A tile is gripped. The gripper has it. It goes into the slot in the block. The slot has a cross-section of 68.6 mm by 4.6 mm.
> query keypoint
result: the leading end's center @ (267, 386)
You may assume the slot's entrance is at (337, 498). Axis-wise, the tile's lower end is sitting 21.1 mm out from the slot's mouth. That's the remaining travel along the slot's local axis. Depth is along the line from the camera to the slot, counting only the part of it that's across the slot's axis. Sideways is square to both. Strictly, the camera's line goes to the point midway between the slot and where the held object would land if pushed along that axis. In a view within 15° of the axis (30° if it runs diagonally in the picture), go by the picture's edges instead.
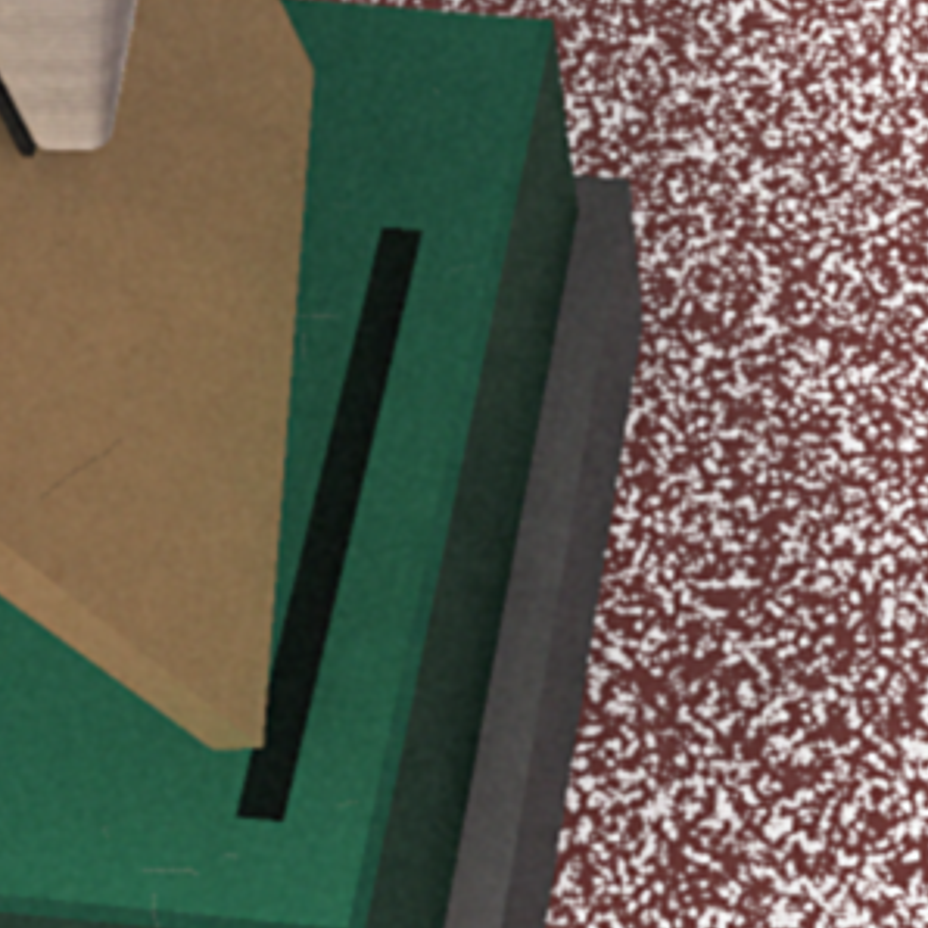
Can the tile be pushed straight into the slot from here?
No. Swing the tile's top 7° right and 5° farther from the camera, pivoting on its leading end. Roll it 7° clockwise, as seen from its top. Move the tile 2.1 mm right and 1.2 mm closer to the camera. Then slide it straight in.
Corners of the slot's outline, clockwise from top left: (381, 226), (423, 230), (283, 822), (234, 817)
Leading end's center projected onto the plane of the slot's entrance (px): (313, 496)
